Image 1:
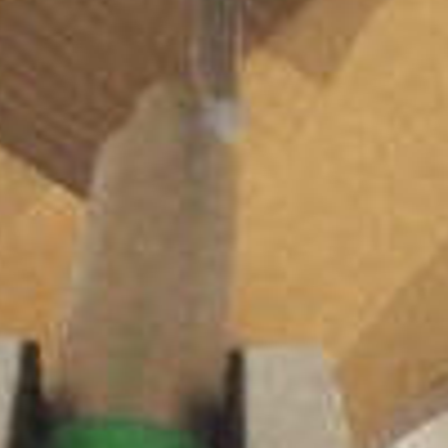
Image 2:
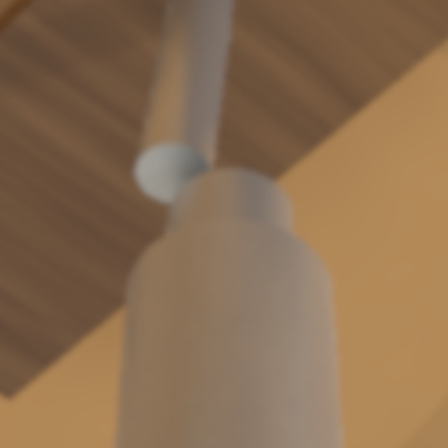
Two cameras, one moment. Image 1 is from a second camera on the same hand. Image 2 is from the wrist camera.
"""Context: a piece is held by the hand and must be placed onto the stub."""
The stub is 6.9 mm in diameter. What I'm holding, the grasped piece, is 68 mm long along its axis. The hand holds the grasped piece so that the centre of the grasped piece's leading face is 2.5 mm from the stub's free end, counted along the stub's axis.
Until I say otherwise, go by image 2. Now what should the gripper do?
Tilt the piece's tail end 3° to the left, pivoting on its leading end. Move the piece 6 mm to the left and 2 mm toward the viewer. Then slide it straight on.
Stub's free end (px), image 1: (218, 120)
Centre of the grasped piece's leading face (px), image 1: (176, 116)
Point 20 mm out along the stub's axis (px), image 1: (218, 225)
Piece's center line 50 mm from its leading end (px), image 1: (132, 434)
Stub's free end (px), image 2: (173, 173)
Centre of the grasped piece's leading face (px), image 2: (230, 215)
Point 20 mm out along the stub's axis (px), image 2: (151, 321)
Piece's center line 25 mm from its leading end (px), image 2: (229, 414)
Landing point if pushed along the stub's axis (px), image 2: (232, 198)
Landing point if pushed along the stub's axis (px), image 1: (177, 104)
